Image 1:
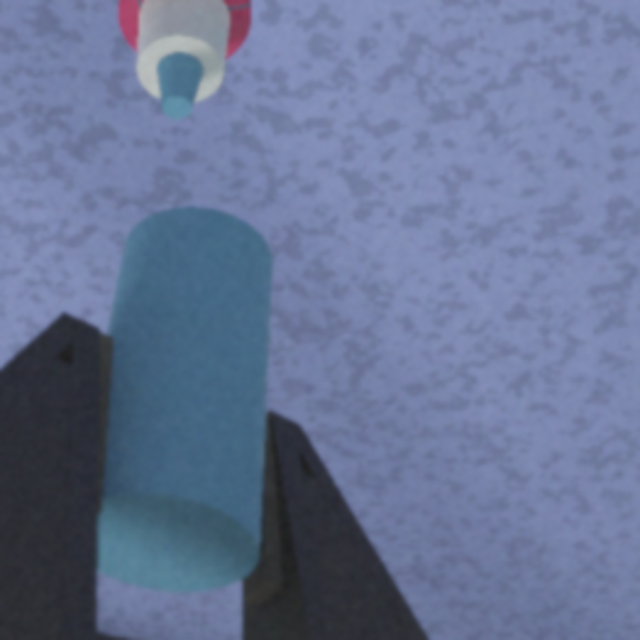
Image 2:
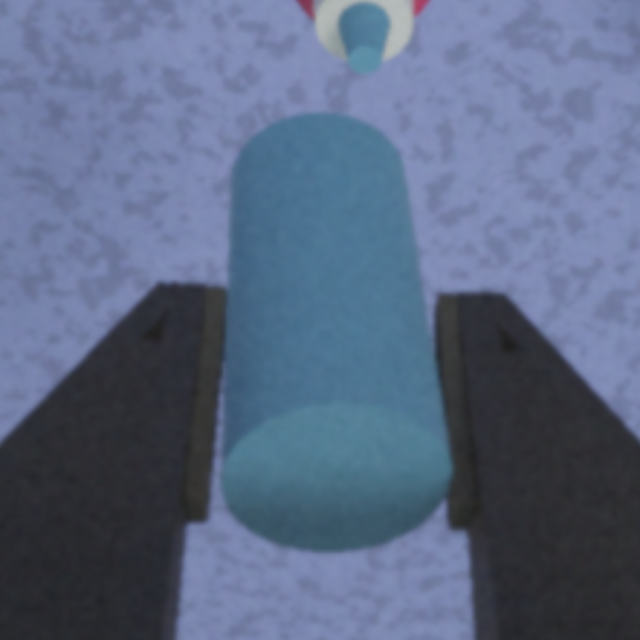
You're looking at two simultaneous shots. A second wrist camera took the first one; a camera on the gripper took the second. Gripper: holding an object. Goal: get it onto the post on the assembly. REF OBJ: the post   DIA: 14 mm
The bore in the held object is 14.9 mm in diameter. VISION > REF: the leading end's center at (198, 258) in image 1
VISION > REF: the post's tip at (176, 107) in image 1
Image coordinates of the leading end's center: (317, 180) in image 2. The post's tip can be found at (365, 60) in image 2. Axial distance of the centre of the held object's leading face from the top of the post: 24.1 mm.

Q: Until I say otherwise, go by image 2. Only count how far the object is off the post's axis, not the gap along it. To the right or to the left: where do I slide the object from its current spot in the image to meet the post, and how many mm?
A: To the right, 5 mm
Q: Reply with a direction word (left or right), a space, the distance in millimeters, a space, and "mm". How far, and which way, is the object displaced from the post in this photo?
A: left 5 mm
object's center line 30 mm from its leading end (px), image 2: (332, 406)
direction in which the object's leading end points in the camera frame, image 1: [0.11, -0.64, 0.76]
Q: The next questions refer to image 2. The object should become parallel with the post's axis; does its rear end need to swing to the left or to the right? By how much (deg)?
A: left, 3 degrees
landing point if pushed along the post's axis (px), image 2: (321, 54)
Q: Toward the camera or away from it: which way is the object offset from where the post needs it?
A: Toward
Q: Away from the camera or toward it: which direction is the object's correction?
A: Away from the camera.
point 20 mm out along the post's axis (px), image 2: (367, 162)
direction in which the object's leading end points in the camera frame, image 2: [-0.04, -0.52, 0.85]
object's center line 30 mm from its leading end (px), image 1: (171, 475)
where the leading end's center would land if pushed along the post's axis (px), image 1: (205, 128)
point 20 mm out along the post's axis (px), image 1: (167, 212)
